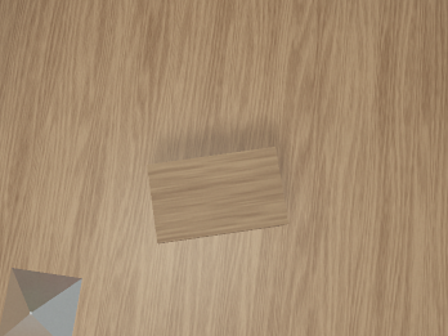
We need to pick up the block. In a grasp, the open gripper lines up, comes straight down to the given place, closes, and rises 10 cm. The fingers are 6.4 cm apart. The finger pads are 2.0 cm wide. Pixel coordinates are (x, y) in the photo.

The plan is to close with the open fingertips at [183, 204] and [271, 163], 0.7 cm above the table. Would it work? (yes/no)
no
